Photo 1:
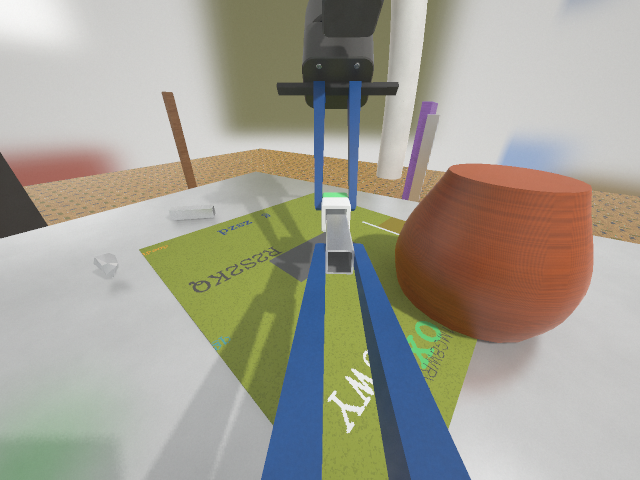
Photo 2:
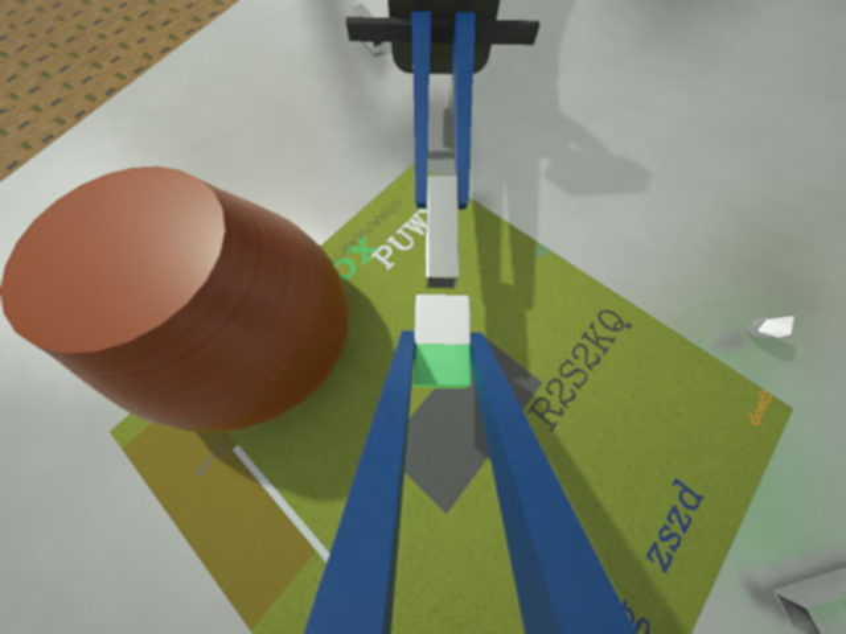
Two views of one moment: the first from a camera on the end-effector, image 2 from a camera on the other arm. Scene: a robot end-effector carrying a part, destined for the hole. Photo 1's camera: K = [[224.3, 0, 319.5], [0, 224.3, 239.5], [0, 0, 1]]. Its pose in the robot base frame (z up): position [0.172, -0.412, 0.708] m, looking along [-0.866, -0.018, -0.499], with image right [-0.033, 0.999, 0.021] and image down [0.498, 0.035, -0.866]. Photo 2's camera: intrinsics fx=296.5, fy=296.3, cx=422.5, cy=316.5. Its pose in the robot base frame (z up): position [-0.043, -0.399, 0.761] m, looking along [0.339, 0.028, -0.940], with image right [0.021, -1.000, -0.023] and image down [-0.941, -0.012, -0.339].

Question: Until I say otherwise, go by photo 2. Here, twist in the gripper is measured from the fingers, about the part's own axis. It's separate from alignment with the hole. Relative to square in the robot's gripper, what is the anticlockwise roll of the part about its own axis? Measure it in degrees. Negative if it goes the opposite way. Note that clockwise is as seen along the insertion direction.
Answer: 0
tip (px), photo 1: [336, 223]
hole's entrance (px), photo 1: [335, 218]
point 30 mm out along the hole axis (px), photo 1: [337, 235]
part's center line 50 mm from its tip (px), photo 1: [339, 258]
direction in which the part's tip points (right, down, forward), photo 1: [0.03, -0.44, 0.90]
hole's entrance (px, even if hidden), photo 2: [441, 303]
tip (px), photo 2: [441, 283]
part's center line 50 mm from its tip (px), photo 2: [441, 193]
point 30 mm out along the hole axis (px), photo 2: [441, 245]
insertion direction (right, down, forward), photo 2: [-0.02, 0.96, -0.28]
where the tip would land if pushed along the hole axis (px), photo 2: [441, 303]
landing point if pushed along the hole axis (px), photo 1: [335, 218]
